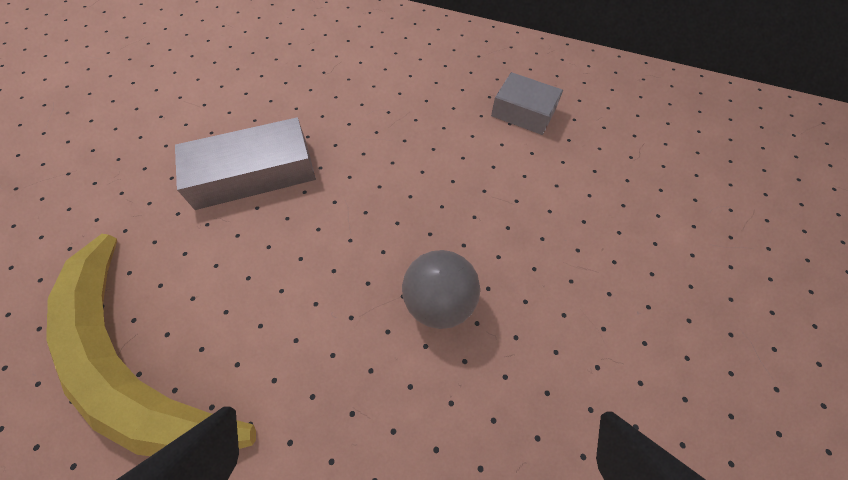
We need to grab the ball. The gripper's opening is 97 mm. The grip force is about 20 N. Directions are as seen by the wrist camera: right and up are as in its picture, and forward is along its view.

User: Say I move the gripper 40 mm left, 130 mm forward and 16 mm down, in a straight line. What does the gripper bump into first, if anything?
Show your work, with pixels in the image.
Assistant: Path of the gripper's tip: (418, 434) to (354, 355)
Height above the table: 135 mm to 13 mm
Nothing is in the way.
Answer: Nothing
